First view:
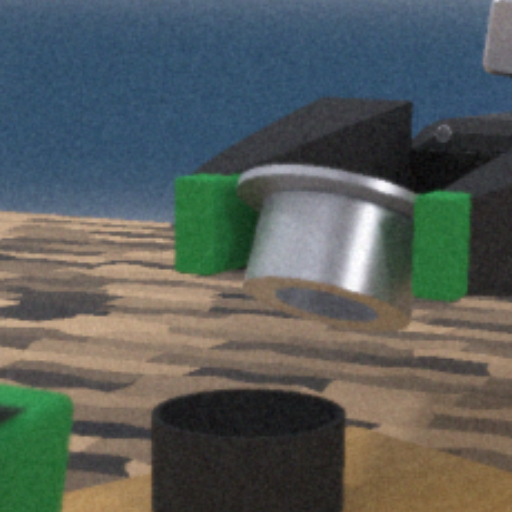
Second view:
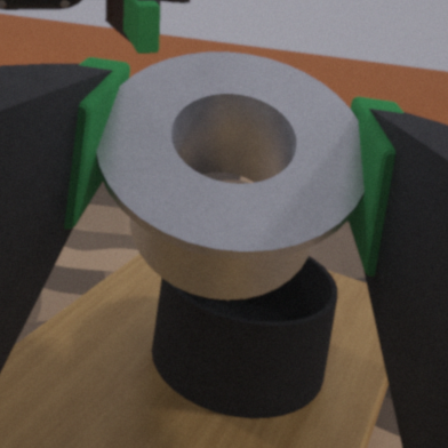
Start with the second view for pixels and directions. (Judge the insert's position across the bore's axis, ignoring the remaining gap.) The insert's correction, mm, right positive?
8 mm
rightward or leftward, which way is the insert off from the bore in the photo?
leftward
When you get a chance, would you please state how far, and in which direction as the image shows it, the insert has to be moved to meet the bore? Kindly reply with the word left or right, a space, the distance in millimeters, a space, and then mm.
right 8 mm
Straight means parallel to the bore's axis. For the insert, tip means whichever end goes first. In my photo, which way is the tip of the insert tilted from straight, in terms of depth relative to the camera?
Away from the camera
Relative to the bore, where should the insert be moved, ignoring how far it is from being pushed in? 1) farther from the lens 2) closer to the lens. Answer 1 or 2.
1
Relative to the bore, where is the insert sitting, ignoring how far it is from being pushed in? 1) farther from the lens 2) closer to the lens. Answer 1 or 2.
2
